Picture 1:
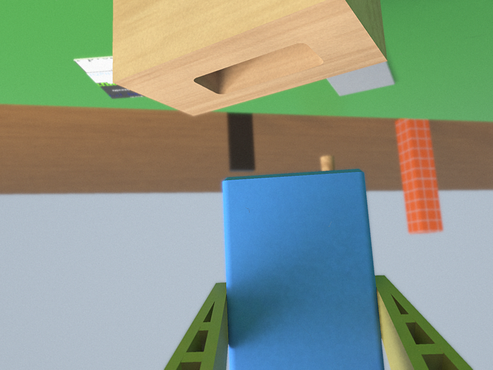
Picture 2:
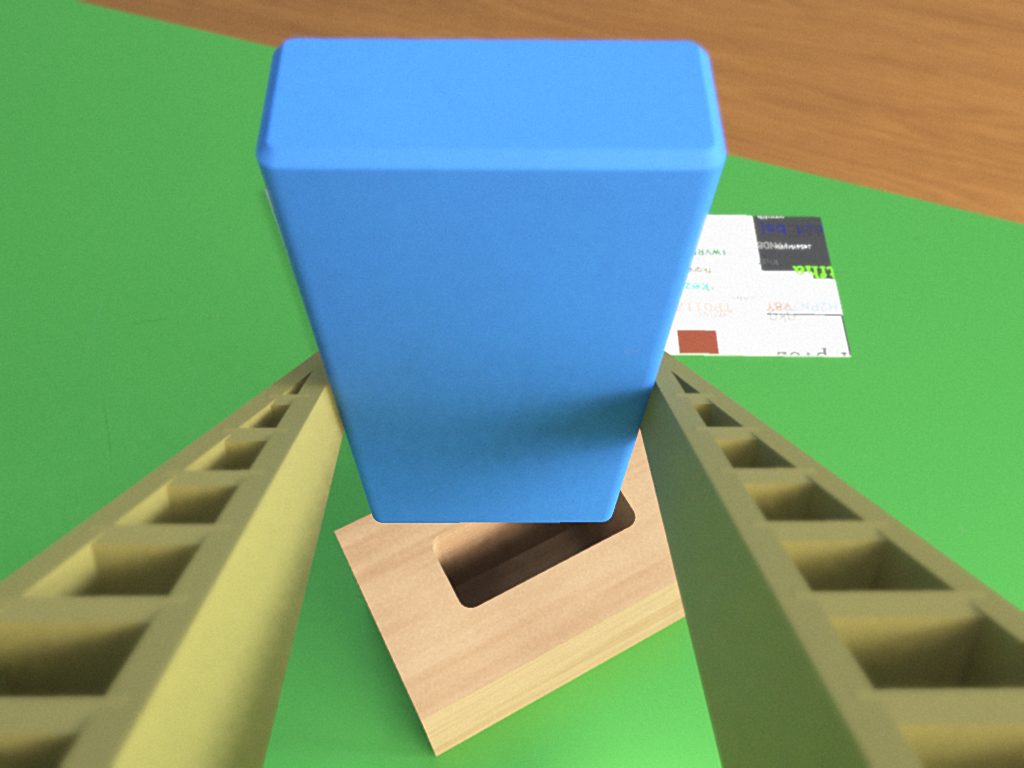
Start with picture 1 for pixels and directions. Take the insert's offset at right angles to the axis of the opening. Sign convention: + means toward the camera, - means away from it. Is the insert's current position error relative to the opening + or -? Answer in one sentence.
The error is +.
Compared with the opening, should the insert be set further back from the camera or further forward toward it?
Further back
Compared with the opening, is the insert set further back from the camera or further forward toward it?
Further forward
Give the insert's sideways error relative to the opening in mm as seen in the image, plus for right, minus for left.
+8.8 mm
